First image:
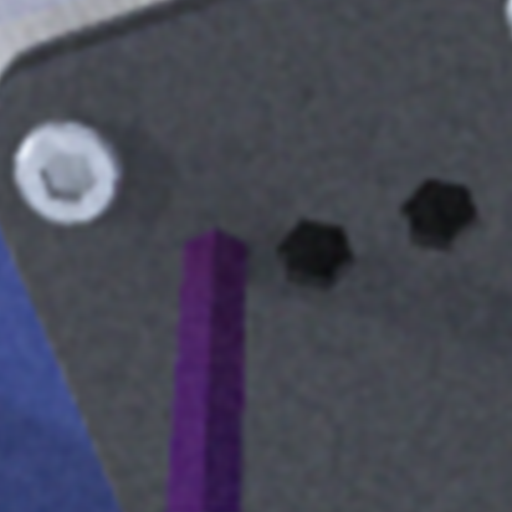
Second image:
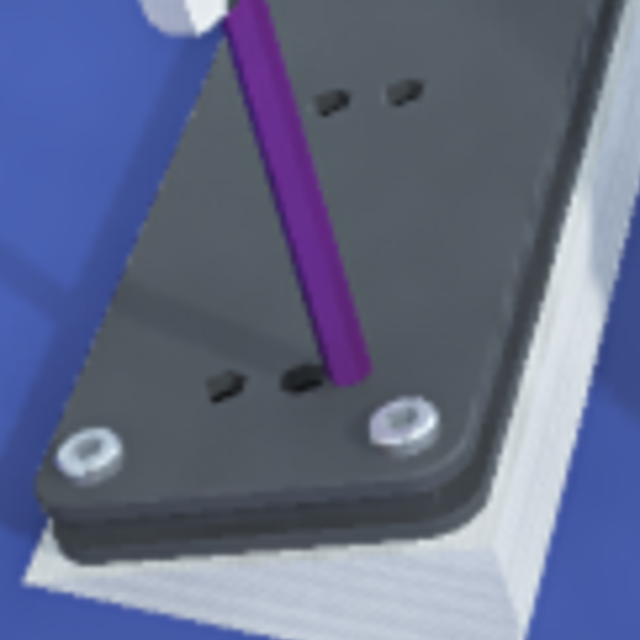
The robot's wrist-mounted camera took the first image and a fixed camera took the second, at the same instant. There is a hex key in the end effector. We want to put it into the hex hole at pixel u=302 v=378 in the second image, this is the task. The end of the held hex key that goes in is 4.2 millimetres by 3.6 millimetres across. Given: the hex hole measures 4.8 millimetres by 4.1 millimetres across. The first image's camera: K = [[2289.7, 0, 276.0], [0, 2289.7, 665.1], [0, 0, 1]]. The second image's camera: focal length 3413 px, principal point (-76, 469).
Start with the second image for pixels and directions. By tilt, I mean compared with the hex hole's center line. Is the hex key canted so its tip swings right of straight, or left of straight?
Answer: Left
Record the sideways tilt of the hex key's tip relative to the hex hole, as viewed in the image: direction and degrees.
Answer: Left, 3°
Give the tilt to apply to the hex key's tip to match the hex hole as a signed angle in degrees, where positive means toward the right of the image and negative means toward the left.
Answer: +3°
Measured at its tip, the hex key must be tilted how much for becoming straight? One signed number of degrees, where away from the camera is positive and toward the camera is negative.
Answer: +6°
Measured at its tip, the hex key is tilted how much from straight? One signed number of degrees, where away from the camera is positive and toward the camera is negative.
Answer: -6°
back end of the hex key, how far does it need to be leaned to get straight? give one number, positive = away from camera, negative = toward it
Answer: -6°
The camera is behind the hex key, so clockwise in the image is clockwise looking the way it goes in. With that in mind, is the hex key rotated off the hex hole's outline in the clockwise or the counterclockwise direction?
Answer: It's rotated off in the clockwise direction.
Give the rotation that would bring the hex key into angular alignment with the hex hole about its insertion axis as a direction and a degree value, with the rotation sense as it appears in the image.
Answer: anticlockwise 19 deg
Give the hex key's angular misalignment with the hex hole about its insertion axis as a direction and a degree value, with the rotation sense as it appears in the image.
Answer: clockwise 19 deg
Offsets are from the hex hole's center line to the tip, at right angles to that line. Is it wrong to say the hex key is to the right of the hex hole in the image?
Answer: No
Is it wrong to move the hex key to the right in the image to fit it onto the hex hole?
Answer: Yes
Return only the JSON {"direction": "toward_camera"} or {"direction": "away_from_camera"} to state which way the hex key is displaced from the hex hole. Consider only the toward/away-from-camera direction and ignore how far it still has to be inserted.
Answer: {"direction": "toward_camera"}
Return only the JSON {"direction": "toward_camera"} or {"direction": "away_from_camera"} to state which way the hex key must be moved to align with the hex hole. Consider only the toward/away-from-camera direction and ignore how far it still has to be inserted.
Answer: {"direction": "away_from_camera"}
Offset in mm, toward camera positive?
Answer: 4 mm
